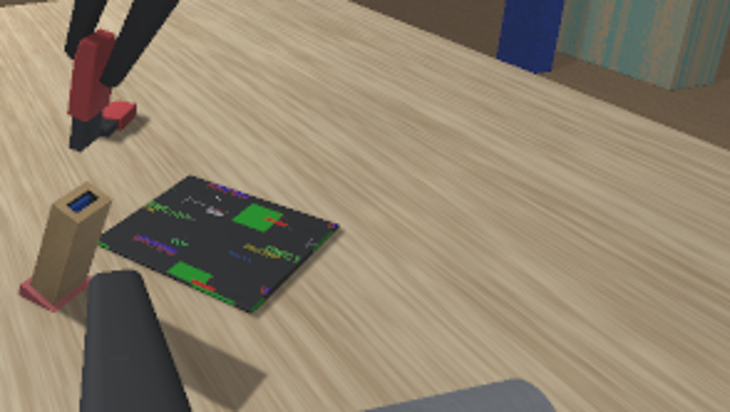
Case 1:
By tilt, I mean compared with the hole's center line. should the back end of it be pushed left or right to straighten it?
right
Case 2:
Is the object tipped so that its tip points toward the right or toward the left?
Its tip points toward the right.
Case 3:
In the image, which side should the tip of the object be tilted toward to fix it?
Left
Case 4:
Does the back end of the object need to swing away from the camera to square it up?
No
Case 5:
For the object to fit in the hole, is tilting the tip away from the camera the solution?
Yes
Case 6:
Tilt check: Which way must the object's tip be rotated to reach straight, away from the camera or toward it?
The tip must be rotated 3.6° away from the camera.
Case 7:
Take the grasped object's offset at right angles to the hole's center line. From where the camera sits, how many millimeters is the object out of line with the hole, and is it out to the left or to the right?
4.9 mm, to the left
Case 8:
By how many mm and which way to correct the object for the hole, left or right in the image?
4.9 mm right
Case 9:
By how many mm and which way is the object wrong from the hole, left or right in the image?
4.9 mm left
